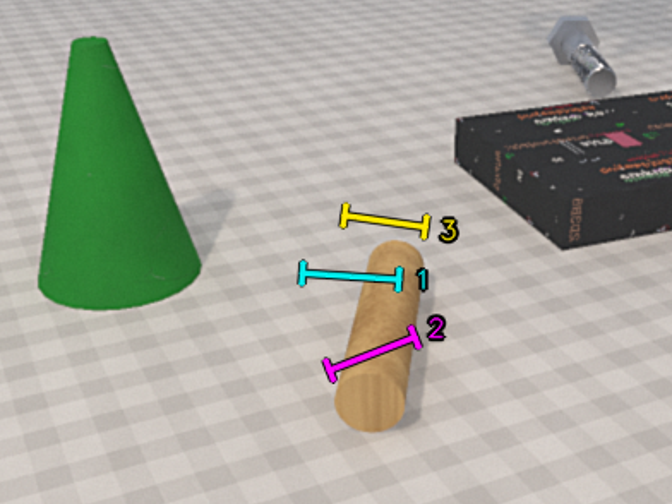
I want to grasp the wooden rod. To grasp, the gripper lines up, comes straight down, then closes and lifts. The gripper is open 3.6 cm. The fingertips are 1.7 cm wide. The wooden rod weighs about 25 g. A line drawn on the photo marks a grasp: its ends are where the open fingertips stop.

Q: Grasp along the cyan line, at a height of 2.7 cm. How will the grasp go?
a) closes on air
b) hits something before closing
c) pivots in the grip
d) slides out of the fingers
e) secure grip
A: a
